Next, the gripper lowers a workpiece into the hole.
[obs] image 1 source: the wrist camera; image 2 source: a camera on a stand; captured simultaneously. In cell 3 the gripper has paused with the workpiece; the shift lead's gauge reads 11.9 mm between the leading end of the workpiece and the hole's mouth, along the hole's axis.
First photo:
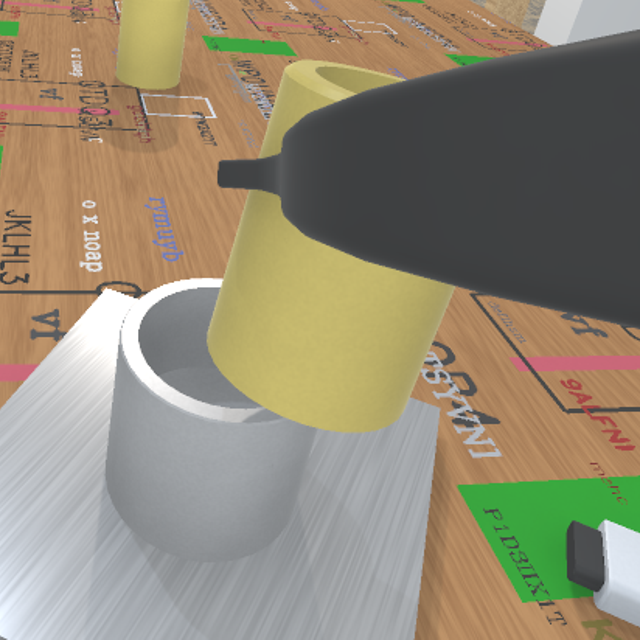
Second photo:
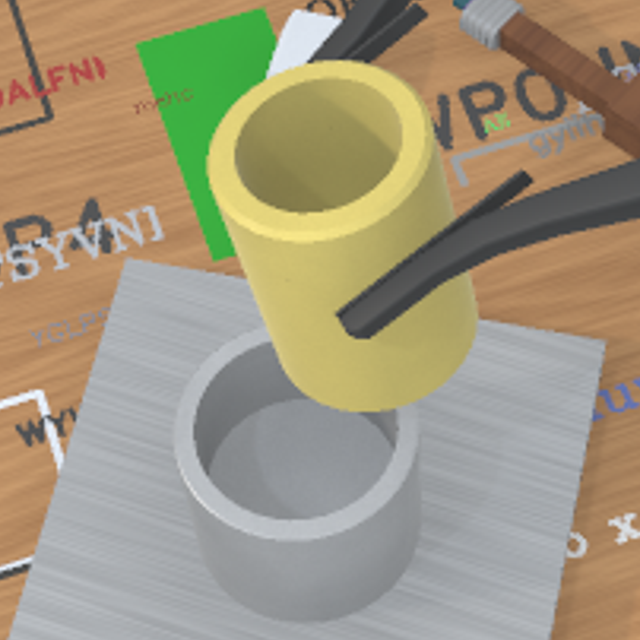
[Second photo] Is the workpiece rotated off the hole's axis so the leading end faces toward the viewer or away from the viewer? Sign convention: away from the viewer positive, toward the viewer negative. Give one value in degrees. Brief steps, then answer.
Leading end at (376, 325)
50 mm back along its center line: (321, 155)
If it were straight, that would be at (367, 174)
The difference has a component of 25.8 px away from the viewer
At about 5.06 px/mm, that's 25.8 / 5.06 = 5.1 mm
Its top leans asin(5.1 / 50) = 6° that way, so its leading end points toward the viewer
Answer: -6

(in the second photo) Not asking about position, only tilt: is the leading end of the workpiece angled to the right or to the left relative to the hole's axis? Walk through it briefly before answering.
Leading end at (376, 325)
50 mm back along its center line: (321, 155)
If it were straight, that would be at (367, 174)
The difference has a component of 43.7 px to the left
At about 6.04 px/mm, that's 43.7 / 6.04 = 7.2 mm
Its top leans asin(7.2 / 50) = 8° that way, so its leading end points to the right
Answer: Right

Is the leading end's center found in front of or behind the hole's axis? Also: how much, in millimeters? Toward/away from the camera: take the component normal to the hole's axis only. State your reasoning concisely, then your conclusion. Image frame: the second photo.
The second photo: leading end at (376, 325), hole at (296, 427)
The first photo: leading end at (305, 361), hole at (227, 341)
Let g be the gap along the axis, d the offset away from the second photo's camera, and s the offset to the right in the second photo
s ≈ 16.7 mm
In the second photo it looks 16.7 mm out along the axis: 0.46 g + 0.89 d - 0.04 s = 16.7
In the first photo it looks -0.6 mm out along the axis: 0.77 g + 0.06 d - 0.64 s = -0.6
Solving: g = 12.1 mm, d = 13.3 mm
Answer: 13.3 mm behind
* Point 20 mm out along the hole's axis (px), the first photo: (242, 265)
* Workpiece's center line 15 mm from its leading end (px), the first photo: (329, 293)
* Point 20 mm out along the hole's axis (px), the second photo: (289, 376)
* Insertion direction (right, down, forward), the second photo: [0.01, 0.44, 0.90]
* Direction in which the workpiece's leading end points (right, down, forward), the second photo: [0.17, 0.51, 0.84]
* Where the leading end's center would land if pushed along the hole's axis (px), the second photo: (378, 356)
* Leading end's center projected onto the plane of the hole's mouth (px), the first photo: (293, 408)

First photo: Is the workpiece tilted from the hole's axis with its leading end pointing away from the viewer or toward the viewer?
Toward

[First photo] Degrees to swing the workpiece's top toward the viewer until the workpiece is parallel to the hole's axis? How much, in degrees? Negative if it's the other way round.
9

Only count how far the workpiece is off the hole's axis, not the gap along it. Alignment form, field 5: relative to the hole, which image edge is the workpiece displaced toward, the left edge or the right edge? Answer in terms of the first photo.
Right edge

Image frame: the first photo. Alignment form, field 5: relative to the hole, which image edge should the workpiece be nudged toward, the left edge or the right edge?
Left edge
